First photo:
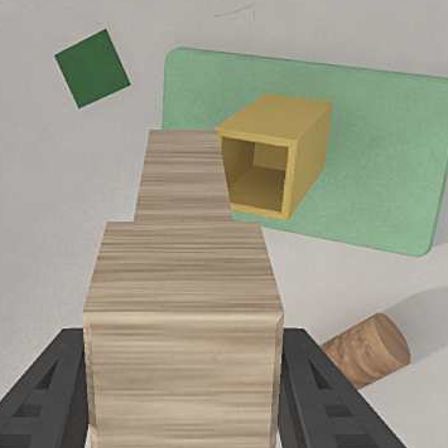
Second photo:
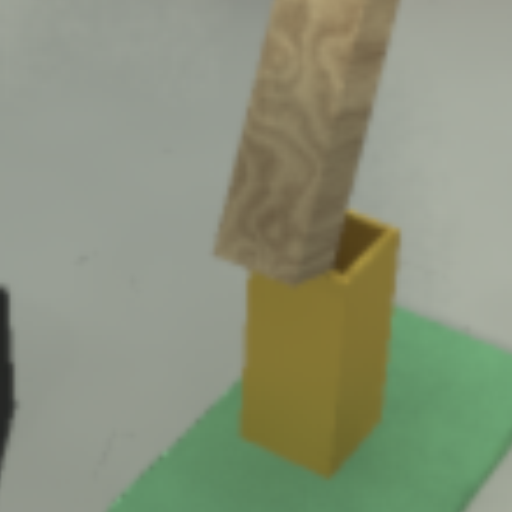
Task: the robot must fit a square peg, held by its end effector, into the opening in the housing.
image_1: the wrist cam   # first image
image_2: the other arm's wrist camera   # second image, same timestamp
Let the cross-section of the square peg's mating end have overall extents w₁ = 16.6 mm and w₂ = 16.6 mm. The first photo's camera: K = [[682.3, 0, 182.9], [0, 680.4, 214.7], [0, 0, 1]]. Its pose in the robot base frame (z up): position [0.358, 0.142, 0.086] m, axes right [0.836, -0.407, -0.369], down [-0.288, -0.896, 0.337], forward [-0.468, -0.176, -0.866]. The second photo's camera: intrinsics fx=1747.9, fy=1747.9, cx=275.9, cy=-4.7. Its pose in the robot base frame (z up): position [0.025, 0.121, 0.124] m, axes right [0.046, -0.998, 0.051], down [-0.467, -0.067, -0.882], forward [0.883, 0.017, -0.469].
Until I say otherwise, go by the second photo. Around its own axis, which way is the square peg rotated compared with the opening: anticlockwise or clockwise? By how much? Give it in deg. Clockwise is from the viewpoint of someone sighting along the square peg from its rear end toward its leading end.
Anticlockwise, 3°

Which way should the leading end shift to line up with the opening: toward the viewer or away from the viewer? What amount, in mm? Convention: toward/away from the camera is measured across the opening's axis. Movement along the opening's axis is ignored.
Away, 14 mm

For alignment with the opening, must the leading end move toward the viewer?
No

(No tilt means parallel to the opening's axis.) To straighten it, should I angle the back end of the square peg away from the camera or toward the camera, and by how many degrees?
Toward the camera, 19 degrees

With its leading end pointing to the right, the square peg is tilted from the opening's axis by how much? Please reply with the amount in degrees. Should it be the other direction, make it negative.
-10

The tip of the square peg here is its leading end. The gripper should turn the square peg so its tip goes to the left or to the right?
So the tip goes to the right.
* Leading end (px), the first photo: (183, 161)
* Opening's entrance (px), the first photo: (251, 175)
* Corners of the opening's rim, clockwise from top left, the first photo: (221, 137), (288, 147), (280, 212), (216, 200)
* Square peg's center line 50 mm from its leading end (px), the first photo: (183, 243)
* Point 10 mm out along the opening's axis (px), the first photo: (239, 187)
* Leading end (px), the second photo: (272, 262)
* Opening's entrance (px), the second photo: (326, 235)
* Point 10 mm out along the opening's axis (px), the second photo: (329, 191)
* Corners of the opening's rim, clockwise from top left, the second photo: (264, 241), (310, 199), (387, 229), (342, 273)
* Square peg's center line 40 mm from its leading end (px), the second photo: (325, 50)
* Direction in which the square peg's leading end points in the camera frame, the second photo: [-0.23, 0.96, 0.15]
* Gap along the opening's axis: 3 mm
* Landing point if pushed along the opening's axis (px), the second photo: (271, 277)
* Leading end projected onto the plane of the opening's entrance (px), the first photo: (188, 158)
